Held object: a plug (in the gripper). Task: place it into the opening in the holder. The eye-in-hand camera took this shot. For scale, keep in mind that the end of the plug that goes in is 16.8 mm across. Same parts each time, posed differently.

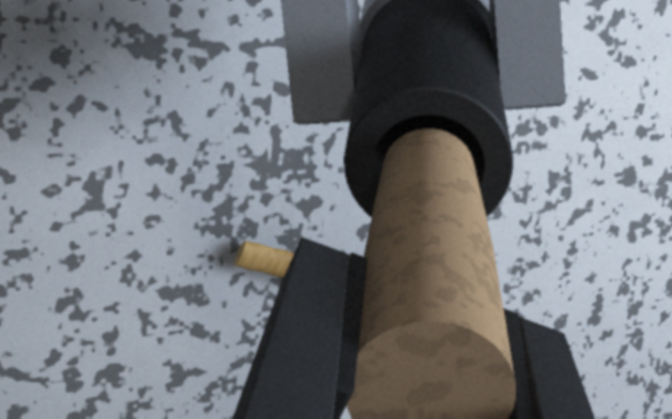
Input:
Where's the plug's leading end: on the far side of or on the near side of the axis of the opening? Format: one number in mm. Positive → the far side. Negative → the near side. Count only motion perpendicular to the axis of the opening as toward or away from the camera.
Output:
0.0
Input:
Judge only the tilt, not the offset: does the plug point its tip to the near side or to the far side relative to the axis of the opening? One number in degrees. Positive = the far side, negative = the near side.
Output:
0
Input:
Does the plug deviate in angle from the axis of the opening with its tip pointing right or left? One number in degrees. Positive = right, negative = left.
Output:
0
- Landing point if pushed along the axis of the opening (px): (428, 165)
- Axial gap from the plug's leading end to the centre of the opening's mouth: 1.2 mm

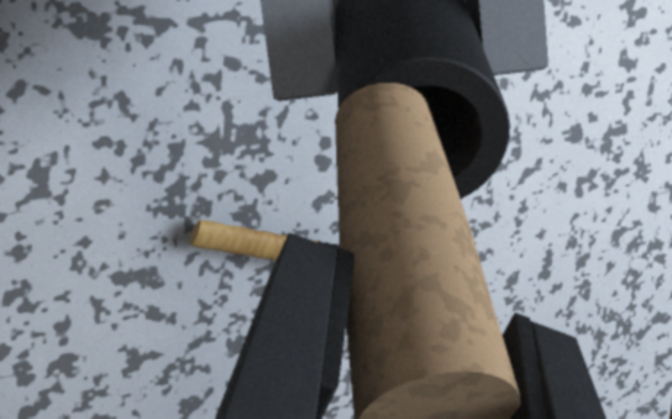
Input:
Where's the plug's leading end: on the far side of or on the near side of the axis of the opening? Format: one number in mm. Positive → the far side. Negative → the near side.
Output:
-5.6
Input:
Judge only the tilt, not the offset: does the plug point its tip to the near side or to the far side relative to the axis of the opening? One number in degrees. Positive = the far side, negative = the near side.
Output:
-16
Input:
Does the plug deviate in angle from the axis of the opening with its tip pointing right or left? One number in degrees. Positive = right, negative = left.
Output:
-2
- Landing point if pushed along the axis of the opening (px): (381, 111)
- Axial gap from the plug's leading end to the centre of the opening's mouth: 2.1 mm

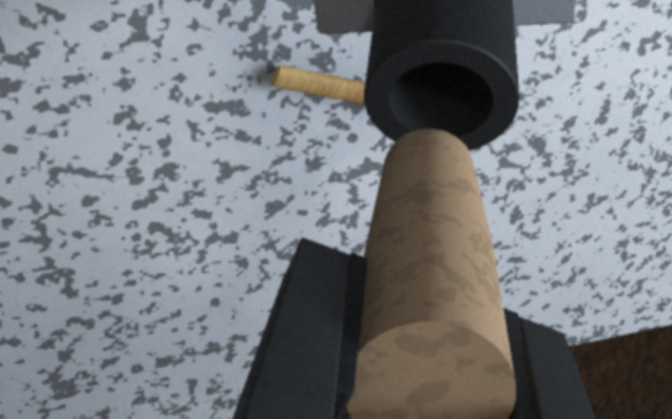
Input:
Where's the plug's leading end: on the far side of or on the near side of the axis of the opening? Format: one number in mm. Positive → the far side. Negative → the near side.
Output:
-0.8
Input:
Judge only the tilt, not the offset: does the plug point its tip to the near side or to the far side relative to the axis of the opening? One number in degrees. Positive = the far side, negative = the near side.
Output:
17
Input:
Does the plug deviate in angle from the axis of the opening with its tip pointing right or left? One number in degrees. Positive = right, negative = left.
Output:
-2
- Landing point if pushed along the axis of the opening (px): (431, 97)
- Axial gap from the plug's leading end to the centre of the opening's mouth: 16.0 mm

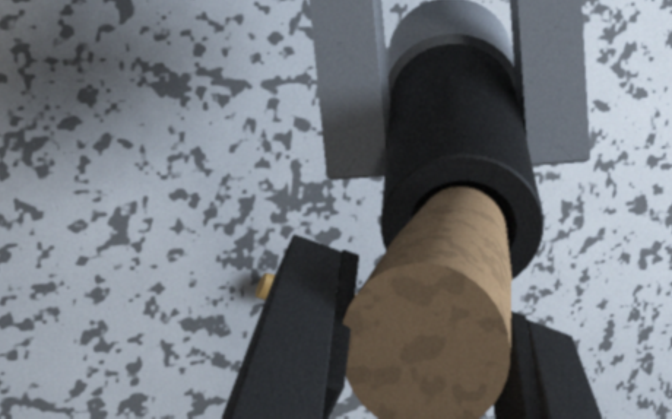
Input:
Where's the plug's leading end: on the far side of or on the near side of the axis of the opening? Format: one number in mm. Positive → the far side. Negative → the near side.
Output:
-2.4
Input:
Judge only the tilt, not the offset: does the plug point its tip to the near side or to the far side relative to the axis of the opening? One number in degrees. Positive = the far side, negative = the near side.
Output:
19
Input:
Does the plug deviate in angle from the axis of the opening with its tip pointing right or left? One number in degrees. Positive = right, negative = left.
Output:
6
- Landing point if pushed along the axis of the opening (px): (460, 215)
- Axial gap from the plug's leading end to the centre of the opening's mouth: 4.5 mm

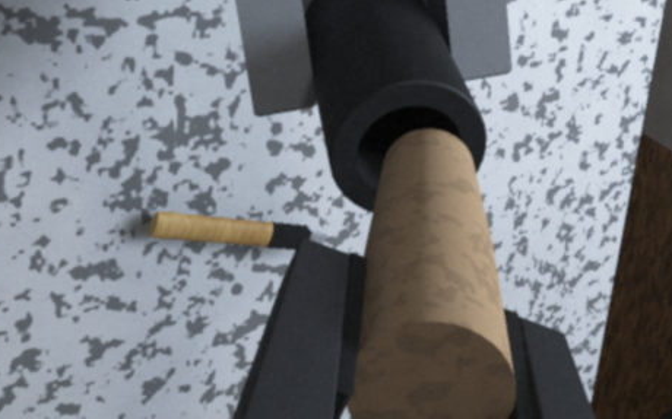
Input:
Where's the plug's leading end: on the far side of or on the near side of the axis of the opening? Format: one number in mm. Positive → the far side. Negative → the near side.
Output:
-2.2
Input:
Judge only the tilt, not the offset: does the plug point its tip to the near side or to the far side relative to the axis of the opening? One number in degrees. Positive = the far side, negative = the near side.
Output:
9
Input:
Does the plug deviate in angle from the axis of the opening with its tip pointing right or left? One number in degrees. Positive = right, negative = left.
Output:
10
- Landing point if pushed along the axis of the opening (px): (416, 137)
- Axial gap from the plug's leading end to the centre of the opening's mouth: 8.8 mm

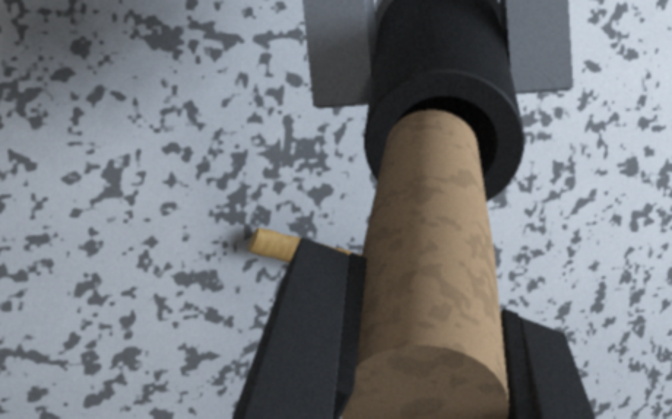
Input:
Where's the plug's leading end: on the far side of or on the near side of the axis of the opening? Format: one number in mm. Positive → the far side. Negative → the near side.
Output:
-4.4
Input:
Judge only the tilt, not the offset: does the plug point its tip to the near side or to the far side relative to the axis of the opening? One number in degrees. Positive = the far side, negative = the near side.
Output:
-7
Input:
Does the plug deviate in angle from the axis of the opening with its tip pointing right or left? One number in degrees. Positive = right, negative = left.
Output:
2
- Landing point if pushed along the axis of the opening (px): (431, 120)
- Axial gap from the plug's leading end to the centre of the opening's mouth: 9.4 mm

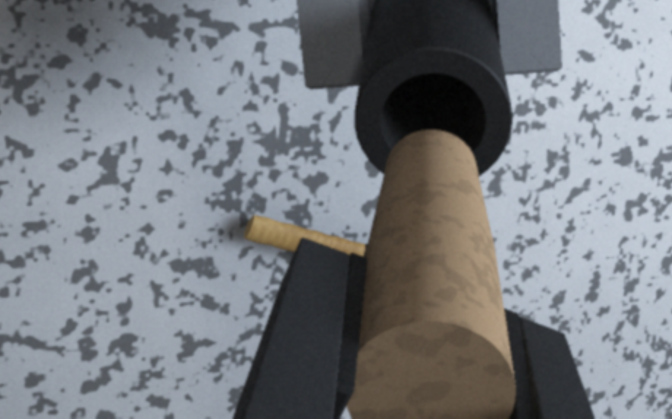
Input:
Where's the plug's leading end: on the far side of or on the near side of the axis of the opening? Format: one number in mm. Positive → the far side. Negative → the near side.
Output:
2.2
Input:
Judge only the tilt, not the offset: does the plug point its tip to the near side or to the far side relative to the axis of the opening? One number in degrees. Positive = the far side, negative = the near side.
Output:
0
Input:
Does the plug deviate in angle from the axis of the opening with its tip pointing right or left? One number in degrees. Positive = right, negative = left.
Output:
1
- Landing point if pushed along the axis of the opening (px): (430, 133)
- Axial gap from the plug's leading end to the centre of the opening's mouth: 12.0 mm

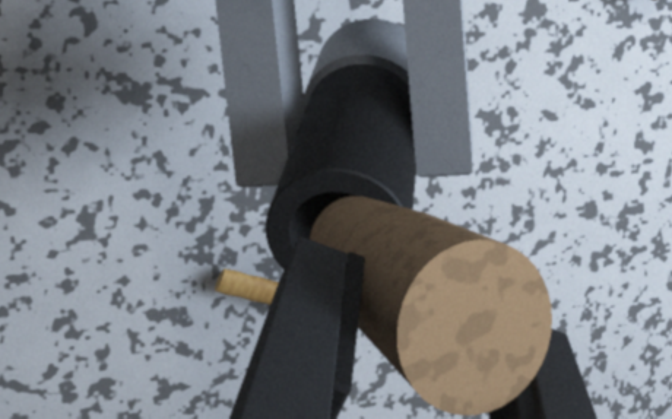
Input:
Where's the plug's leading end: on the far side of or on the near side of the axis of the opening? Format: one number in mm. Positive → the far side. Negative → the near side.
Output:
-13.8
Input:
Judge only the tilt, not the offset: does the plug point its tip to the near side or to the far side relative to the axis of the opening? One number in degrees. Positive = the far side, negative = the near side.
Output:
27
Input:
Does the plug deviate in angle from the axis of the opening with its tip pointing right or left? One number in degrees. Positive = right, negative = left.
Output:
-18
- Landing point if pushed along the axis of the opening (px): (367, 170)
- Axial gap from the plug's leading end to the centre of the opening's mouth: 21.1 mm
